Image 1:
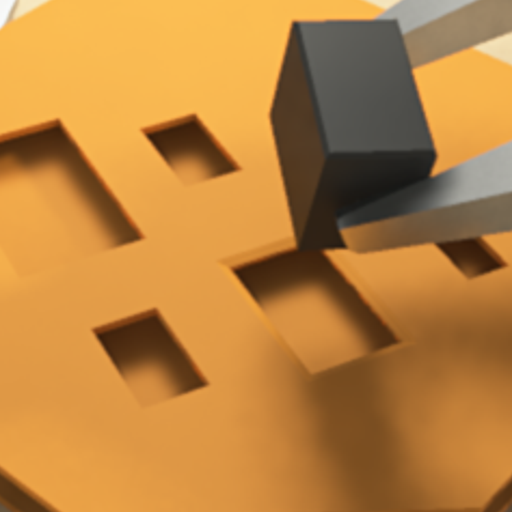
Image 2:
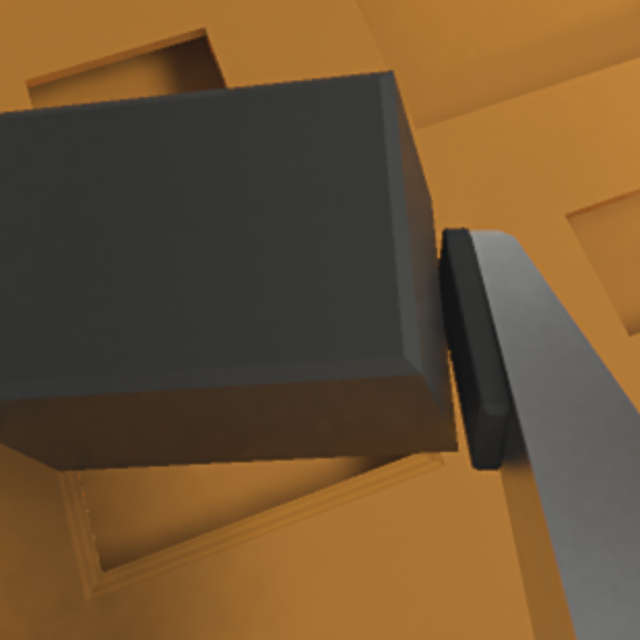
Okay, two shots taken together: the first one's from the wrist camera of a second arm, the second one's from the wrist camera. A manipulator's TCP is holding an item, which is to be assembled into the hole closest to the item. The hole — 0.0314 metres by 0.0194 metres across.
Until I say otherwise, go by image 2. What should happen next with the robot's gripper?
Swing the item's top 13.1 deg to the right and 3.5 deg toward the top of the picture, pivoting on its leading end. Turn it 18.7 deg anticlockwise, as seen from its top. Move the item 2 mm to the left and 2 mm toward the top of the picture. Then guide it straight in.
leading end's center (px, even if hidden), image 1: (332, 182)
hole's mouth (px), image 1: (313, 300)
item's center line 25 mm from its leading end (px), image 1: (361, 91)
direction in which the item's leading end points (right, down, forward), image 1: [-0.09, 0.63, 0.77]
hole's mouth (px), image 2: (230, 405)
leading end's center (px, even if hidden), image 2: (252, 334)
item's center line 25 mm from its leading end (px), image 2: (168, 238)
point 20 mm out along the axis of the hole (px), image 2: (229, 341)
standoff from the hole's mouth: 27 mm
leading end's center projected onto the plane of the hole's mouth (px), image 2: (249, 425)
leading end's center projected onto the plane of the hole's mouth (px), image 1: (320, 292)
